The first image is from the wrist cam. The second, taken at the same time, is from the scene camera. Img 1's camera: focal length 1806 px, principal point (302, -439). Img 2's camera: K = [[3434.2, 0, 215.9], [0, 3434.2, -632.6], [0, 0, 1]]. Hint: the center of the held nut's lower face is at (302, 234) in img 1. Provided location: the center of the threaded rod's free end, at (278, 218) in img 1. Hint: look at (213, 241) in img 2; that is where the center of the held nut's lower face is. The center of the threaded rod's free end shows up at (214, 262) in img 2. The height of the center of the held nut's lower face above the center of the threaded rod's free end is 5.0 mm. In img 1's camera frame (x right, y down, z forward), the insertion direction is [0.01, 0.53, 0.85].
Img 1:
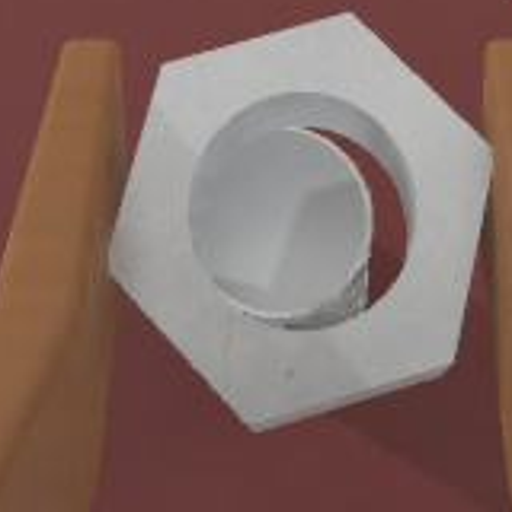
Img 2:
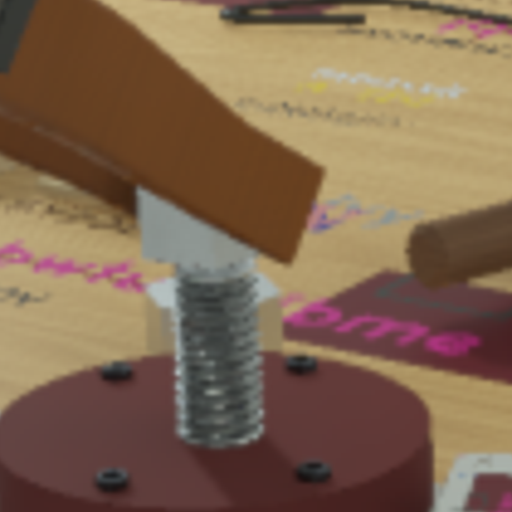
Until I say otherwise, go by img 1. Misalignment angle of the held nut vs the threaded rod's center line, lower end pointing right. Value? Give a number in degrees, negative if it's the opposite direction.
-1
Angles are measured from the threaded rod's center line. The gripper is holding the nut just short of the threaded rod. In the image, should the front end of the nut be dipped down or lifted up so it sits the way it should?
down
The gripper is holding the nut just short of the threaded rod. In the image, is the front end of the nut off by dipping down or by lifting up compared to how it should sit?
up
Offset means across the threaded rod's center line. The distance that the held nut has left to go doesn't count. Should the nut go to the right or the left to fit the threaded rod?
It should go to the left.
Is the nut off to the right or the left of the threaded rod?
It's off to the right.
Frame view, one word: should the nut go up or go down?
up
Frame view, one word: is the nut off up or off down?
down
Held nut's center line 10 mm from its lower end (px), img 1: (302, 215)
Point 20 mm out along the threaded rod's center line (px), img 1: (272, 159)
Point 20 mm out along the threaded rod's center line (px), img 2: (211, 154)
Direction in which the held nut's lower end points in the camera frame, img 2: [0.07, 0.99, 0.10]
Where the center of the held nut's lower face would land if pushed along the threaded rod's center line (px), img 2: (214, 268)
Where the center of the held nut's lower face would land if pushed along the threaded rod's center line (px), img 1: (303, 246)
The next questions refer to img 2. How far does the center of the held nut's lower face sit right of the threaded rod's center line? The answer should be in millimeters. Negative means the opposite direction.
-0.2
